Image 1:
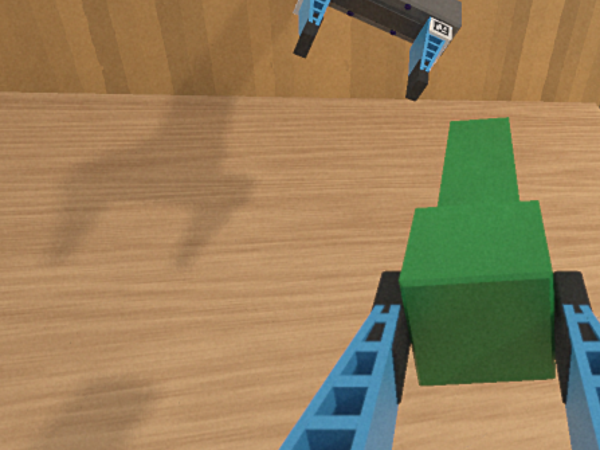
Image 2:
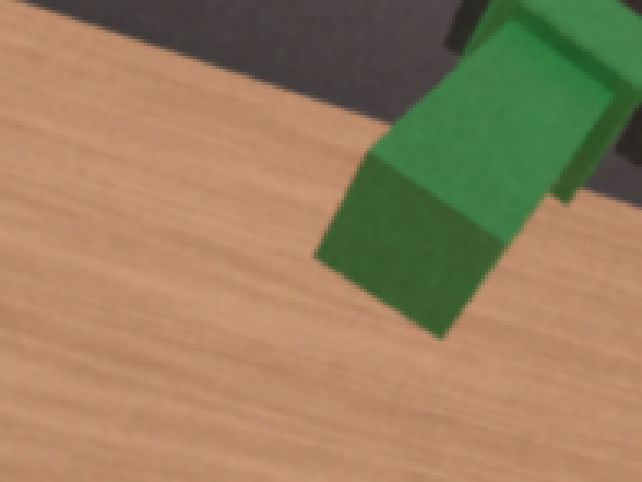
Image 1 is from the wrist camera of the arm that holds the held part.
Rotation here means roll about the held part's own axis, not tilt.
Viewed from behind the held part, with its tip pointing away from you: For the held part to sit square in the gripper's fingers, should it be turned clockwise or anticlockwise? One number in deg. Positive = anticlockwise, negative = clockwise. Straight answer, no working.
-5
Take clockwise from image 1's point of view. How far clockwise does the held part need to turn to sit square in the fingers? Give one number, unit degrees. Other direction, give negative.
5
